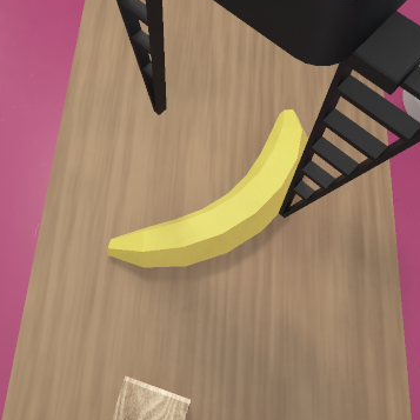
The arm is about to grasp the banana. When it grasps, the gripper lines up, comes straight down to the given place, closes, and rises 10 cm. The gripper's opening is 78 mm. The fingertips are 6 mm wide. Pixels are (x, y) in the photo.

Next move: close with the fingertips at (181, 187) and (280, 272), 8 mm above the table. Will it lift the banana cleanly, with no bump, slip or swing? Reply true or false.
true
